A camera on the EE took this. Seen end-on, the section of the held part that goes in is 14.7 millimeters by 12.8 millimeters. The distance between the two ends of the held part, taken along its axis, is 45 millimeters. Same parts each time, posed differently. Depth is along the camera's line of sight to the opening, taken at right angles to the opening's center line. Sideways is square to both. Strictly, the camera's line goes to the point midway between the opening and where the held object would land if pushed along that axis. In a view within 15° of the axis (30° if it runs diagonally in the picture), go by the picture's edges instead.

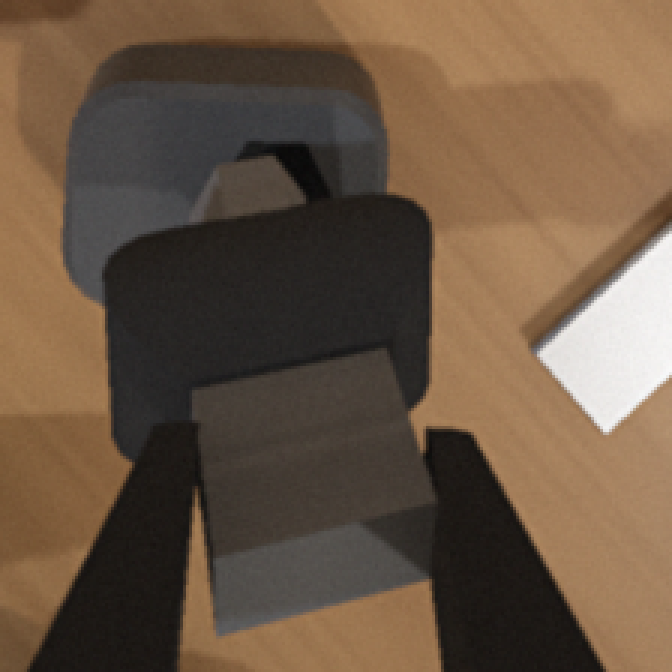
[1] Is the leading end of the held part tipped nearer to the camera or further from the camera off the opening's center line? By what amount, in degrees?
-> nearer, 13 degrees

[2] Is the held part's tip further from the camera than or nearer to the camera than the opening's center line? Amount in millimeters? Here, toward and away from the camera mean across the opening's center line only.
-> nearer, 0.1 mm

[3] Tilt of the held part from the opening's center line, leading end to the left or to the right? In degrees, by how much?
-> left, 12 degrees
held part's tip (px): (246, 201)

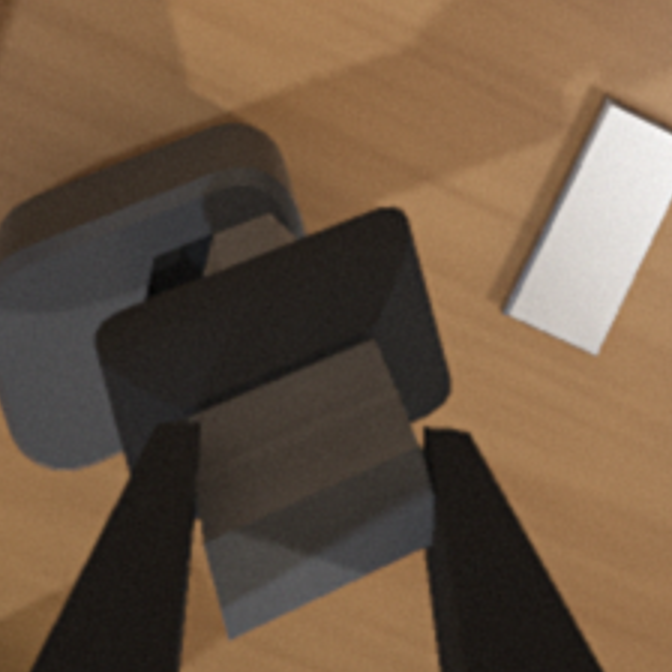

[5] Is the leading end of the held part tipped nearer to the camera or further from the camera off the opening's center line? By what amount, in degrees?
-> further, 2 degrees

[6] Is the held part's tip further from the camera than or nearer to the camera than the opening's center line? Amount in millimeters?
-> nearer, 1.9 mm

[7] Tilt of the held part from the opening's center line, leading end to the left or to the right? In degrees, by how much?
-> left, 3 degrees
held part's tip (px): (253, 269)

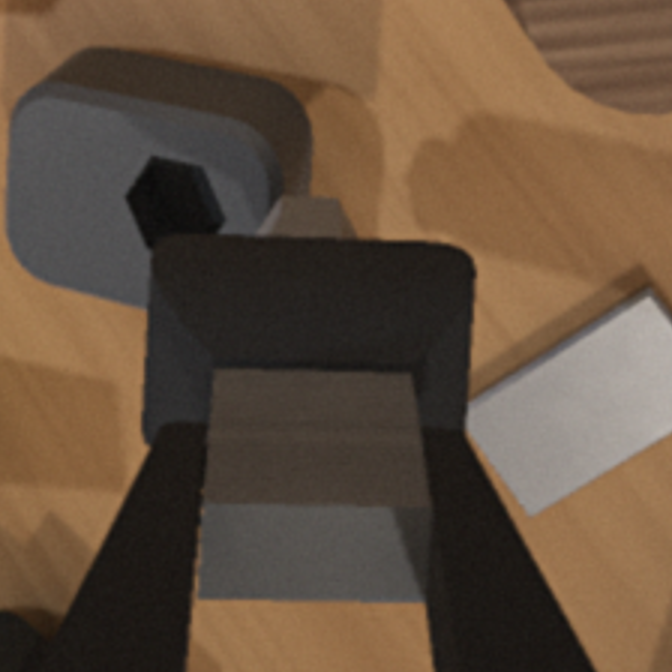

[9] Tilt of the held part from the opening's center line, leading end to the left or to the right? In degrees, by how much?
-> left, 16 degrees
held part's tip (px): (306, 242)

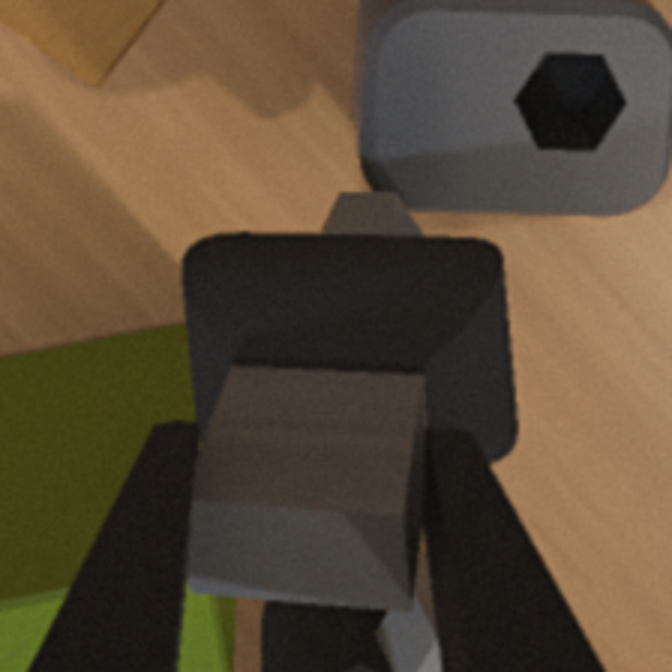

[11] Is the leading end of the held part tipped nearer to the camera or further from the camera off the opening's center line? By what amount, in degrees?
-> further, 5 degrees

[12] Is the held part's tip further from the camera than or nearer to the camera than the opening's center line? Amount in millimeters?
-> further, 7.5 mm

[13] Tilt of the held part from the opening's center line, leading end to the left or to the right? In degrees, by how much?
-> right, 14 degrees
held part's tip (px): (373, 238)

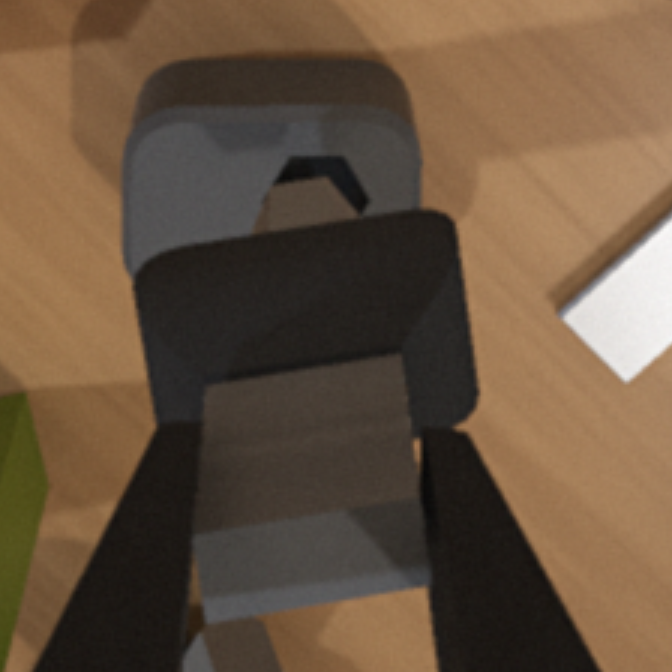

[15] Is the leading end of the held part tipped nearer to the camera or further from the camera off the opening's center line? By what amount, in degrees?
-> 0 degrees

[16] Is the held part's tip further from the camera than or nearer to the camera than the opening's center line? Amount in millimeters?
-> nearer, 4.2 mm

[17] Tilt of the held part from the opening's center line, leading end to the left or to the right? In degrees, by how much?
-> 0 degrees
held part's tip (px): (305, 225)

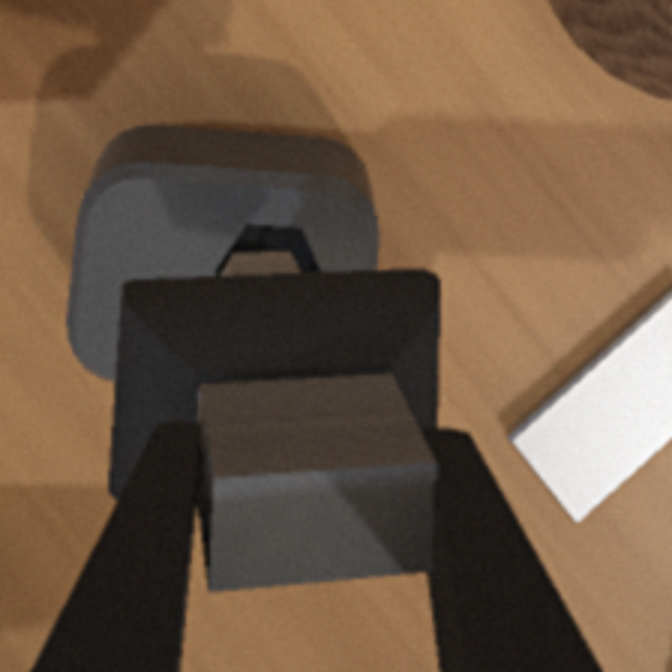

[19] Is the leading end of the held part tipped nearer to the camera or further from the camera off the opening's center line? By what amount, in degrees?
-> further, 7 degrees

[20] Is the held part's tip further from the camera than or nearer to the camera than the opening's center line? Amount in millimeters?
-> nearer, 1.8 mm

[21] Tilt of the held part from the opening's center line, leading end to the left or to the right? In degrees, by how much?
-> left, 8 degrees
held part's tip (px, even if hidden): (258, 305)

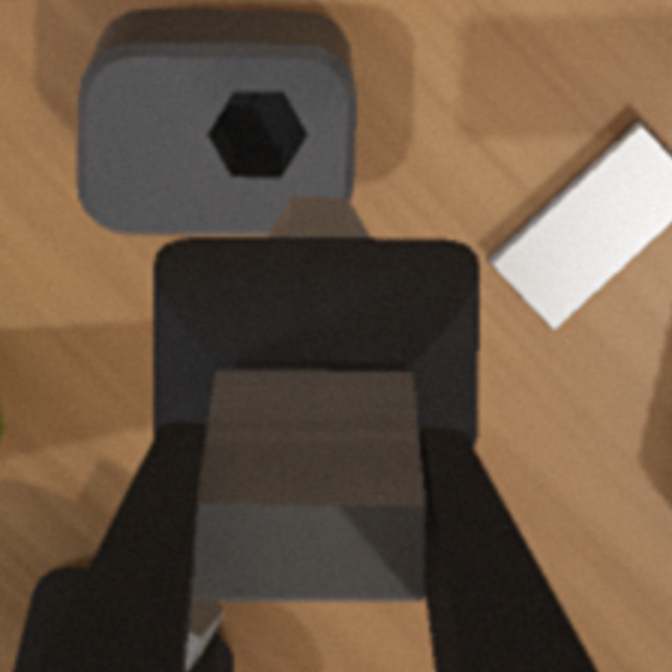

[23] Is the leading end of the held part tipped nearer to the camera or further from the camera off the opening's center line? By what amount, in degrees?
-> 0 degrees

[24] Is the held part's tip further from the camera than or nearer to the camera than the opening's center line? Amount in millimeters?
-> further, 2.1 mm

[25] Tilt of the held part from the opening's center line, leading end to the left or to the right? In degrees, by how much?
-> right, 3 degrees
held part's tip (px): (319, 243)

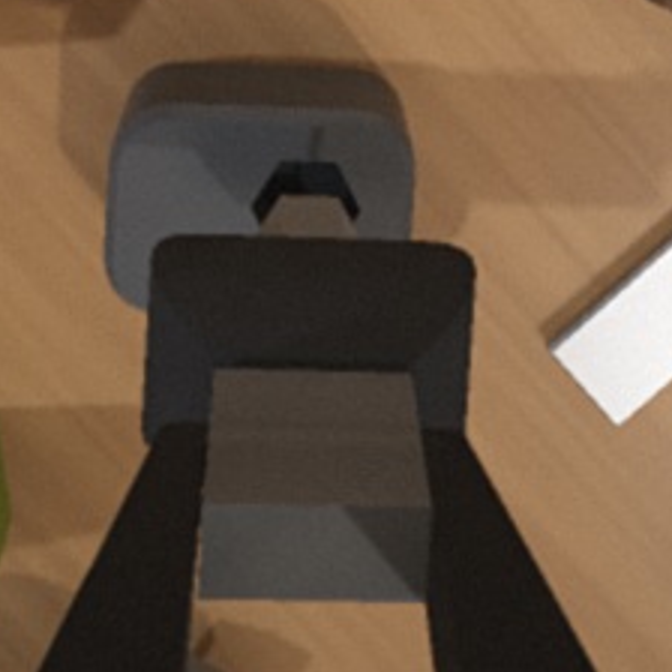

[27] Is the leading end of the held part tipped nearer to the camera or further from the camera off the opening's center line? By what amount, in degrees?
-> 0 degrees

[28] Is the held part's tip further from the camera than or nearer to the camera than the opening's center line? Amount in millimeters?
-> 0.0 mm

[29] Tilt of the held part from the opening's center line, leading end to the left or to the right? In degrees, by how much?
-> 0 degrees
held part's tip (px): (306, 242)
